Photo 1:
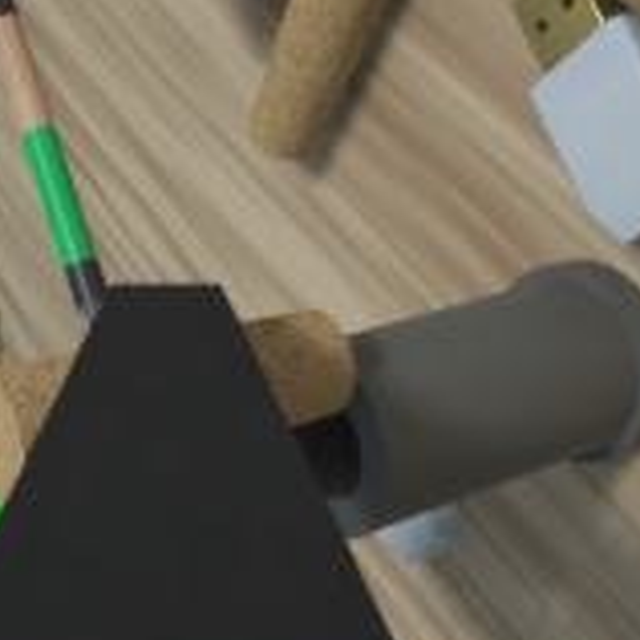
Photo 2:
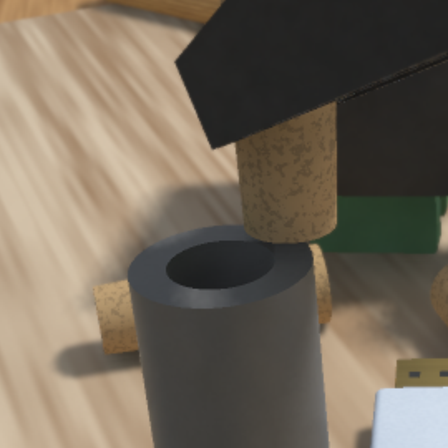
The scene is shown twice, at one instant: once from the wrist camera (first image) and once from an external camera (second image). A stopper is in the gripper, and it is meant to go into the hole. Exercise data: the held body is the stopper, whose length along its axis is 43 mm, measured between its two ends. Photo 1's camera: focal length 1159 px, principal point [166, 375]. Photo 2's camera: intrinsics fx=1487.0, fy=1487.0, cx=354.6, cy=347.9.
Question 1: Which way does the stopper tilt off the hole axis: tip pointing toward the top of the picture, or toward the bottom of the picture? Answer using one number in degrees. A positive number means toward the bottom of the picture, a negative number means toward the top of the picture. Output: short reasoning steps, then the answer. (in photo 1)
Tip at [321, 361]
30 mm back along its center line: [105, 414]
If it were straight, that would be at [105, 423]
The difference has a component of 8.2 px toward the top of the picture
At about 9.04 px/mm, that's 8.2 / 9.04 = 0.9 mm
Its back end leans asin(0.9 / 30) = 2° that way, so its tip points toward the bottom of the picture
Answer: 2
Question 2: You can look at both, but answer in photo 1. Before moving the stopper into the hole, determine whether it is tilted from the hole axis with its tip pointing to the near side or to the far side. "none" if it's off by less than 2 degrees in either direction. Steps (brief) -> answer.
If it were straight, the stopper would be seen about 56° from end-on
It's seen about 55° from end-on
Its back end leans 56 - 55 = 1° to the near side, so its tip points to the far side
Answer: none
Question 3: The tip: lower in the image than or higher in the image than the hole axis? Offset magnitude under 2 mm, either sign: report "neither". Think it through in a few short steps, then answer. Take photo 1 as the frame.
Tip at [321, 361], hole at [324, 443]
Gap along the axis ≈ 1.7 mm
Pushed straight in, it lands at [332, 358]
Its miss has a component of 79.1 px toward the top of the picture
Scale that way ≈ 7.98 px/mm
Offset = 79.1 / 7.98 = 9.9 mm
Answer: Higher
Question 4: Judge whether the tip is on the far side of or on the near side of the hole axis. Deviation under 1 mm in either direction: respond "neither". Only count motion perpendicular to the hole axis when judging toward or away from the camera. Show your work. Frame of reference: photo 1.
Photo 1: tip at [321, 361], hole at [324, 443]
Photo 2: tip at [290, 224], hole at [220, 264]
Let g be the gap along the axis, d the offset away from photo 1's camera, and s the offset downward in photo 1
s ≈ -9.9 mm
In photo 1 it looks -2.8 mm out along the axis: 0.84 g + 0.55 d + 0.02 s = -2.8
In photo 2 it looks 10.4 mm across the axis (right is positive): -0.93 d - 0.36 s = 10.4
Solving: g = 1.7 mm, d = -7.4 mm
Answer: Near side
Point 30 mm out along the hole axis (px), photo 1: [119, 510]
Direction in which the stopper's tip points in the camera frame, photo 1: [0.86, -0.20, 0.47]
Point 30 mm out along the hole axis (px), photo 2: [195, 52]
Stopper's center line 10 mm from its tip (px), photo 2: [286, 157]
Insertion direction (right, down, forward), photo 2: [0.06, 0.87, 0.50]
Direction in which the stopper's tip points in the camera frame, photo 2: [0.03, 0.88, 0.47]
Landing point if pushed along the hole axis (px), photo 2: [291, 235]
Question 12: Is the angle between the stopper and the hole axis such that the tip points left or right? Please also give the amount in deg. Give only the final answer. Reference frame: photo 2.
Left, 2 degrees
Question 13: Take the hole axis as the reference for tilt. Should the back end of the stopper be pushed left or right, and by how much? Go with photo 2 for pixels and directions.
Left, 2°
